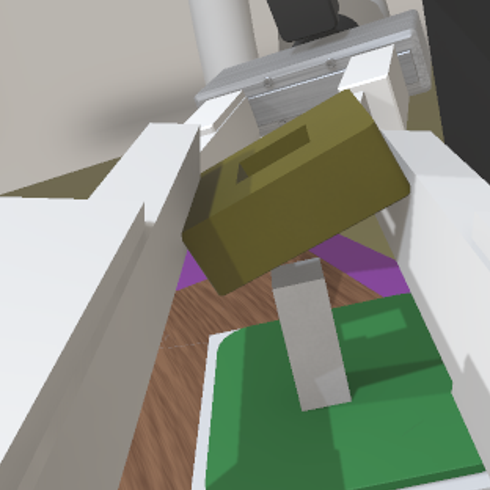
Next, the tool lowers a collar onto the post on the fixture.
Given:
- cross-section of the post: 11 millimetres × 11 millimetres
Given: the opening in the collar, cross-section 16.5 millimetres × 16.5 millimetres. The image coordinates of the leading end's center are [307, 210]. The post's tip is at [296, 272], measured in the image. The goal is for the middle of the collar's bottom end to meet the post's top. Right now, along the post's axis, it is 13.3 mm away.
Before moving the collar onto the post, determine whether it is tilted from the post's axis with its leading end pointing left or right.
Right
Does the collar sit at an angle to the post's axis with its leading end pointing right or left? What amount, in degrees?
18° right
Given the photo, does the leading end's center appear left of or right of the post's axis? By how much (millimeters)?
5.2 mm right
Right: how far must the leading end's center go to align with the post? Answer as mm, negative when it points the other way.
-5.2
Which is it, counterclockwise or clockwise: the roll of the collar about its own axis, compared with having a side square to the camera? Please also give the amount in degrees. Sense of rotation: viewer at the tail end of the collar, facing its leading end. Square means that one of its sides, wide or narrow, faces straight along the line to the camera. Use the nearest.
7° clockwise
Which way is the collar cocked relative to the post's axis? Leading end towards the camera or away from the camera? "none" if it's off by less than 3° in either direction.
none
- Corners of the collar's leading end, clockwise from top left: [230, 223], [377, 140], [415, 192], [218, 300]
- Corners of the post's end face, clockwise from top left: [270, 267], [319, 257], [324, 278], [272, 289]
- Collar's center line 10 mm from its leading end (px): [283, 170]
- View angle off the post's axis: 65°
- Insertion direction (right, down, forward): [0.22, 0.94, 0.27]
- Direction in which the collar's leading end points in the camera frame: [0.51, 0.83, 0.23]
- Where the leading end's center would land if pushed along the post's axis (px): [320, 268]
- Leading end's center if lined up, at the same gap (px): [283, 215]
